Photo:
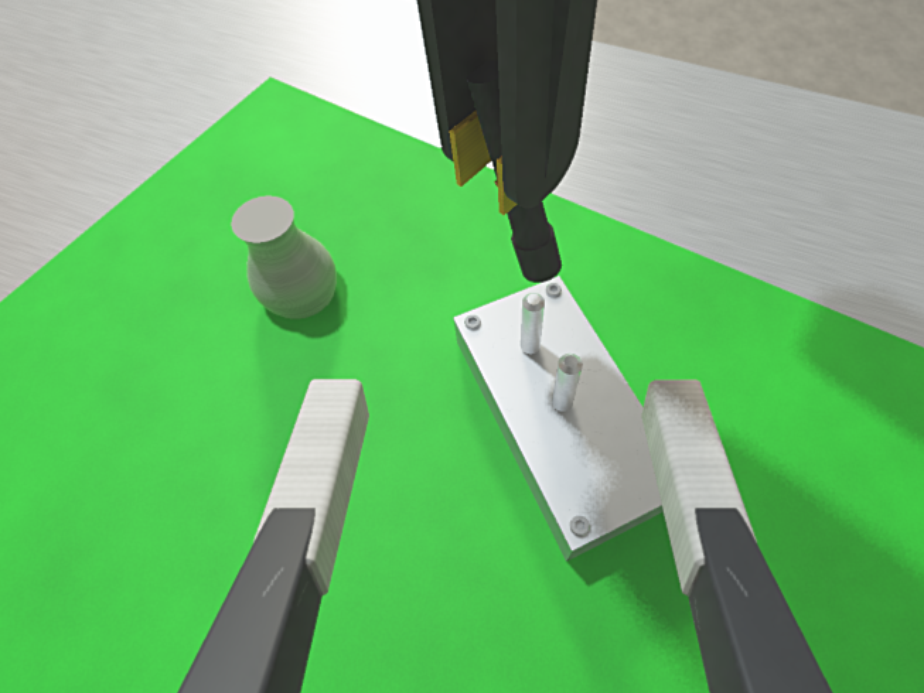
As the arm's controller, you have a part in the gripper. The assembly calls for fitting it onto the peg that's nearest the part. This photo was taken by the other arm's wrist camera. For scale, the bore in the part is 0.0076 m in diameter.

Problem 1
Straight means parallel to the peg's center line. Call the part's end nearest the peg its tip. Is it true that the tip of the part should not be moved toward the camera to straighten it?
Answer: Yes
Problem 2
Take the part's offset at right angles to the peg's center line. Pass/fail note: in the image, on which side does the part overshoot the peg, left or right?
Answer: Right
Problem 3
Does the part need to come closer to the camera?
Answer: Yes.
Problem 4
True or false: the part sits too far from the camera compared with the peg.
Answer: True
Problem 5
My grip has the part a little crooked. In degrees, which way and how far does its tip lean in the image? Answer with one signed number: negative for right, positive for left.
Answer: -15°
